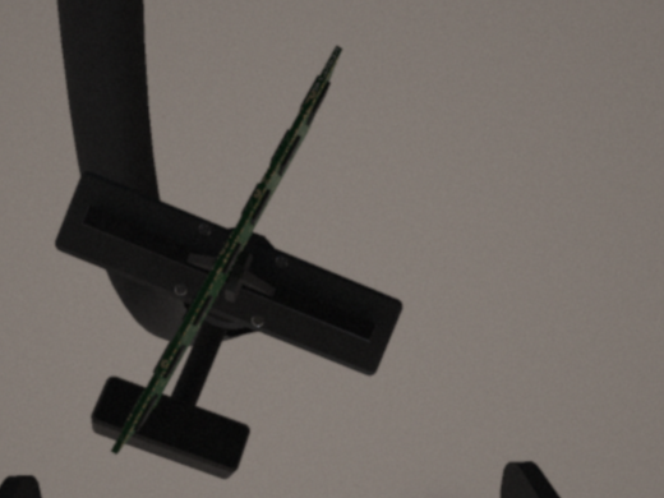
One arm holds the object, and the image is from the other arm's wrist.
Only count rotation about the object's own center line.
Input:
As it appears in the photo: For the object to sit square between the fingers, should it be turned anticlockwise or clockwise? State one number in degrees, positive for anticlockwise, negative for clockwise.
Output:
7
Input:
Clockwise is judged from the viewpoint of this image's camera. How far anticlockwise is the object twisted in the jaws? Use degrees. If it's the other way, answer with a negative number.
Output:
-7
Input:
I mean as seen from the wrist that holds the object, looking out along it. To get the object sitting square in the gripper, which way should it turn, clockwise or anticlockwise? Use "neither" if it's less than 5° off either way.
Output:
clockwise
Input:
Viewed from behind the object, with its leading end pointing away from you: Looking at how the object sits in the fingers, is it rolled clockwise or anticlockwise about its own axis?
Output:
anticlockwise
